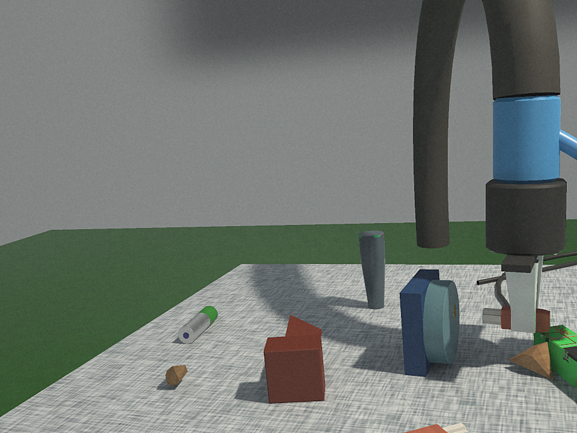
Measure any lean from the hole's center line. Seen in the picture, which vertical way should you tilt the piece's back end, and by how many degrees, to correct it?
Up, 2°
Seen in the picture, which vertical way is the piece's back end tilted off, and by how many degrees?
Down, 2°
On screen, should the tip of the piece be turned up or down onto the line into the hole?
down
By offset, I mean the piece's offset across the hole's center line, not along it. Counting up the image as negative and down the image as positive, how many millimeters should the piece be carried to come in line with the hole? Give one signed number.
-2 mm
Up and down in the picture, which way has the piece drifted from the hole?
Down
